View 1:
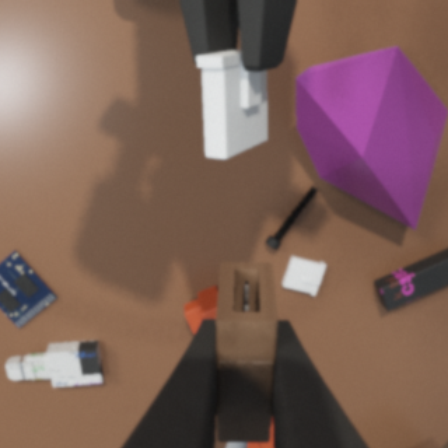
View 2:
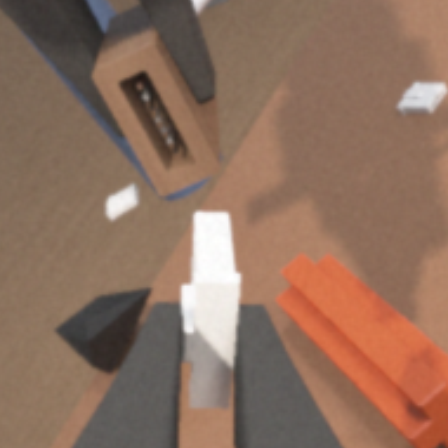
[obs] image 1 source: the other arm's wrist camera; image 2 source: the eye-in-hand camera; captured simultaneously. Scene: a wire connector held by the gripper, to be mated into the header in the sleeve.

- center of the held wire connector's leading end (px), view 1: (238, 148)
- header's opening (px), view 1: (246, 288)
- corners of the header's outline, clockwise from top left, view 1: (234, 268), (258, 268), (260, 312), (233, 312)
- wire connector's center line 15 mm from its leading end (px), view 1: (236, 72)
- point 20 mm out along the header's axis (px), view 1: (248, 187)
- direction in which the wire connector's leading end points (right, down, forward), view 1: [0.03, 0.84, 0.54]
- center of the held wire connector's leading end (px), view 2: (208, 267)
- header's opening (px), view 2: (157, 123)
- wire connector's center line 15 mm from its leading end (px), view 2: (212, 330)
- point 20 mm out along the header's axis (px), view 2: (151, 181)
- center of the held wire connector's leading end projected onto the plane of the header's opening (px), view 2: (208, 189)
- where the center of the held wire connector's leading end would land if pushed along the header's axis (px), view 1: (236, 258)
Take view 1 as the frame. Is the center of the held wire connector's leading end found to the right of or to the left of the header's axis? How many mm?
left, 2.1 mm
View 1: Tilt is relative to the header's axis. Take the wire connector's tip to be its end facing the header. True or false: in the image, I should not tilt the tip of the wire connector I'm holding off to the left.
False
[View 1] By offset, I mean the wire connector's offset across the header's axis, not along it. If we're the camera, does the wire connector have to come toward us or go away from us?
toward us
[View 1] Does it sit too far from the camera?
Yes.
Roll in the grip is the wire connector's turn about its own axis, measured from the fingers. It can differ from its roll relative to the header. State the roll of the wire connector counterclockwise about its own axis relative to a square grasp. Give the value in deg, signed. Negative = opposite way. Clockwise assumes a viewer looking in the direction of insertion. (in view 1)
-2
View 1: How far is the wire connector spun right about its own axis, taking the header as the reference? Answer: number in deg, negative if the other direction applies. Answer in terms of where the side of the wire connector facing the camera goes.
-28
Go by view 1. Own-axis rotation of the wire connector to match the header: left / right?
right
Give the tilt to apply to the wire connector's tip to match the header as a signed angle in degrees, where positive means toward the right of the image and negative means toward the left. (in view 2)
+2°
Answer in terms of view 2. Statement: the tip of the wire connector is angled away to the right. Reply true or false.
false
